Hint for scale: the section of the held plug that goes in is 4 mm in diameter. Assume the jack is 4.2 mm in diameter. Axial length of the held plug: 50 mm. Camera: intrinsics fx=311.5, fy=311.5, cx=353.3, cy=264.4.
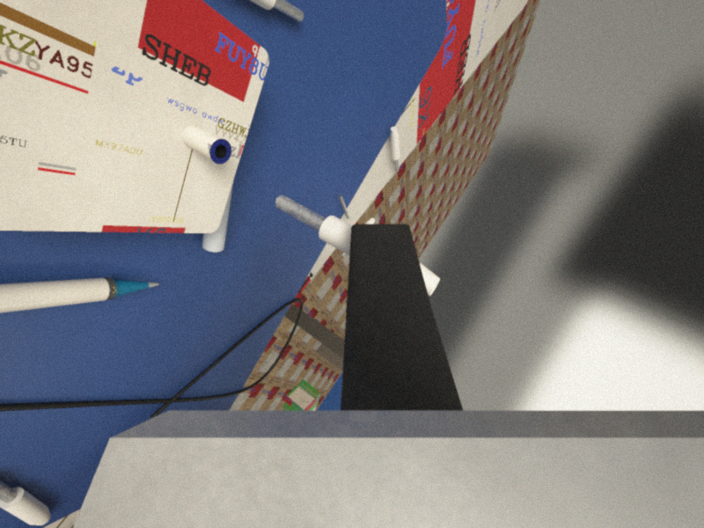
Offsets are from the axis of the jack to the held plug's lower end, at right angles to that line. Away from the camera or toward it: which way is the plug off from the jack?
away
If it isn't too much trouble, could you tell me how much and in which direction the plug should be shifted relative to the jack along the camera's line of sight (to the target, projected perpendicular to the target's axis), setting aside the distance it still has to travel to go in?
3.7 mm toward the camera
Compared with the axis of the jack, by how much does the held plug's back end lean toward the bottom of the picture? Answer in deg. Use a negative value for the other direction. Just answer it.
0
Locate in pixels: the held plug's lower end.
x=278, y=200
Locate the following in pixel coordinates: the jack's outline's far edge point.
x=226, y=154
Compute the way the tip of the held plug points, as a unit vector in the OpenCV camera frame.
[-0.81, -0.47, 0.35]
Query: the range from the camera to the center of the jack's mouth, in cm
10.8 cm
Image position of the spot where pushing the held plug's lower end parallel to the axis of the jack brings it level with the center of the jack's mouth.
x=223, y=169
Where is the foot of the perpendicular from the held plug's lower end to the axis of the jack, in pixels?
x=278, y=182
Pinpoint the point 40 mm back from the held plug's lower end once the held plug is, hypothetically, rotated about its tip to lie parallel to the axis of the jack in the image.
x=397, y=267
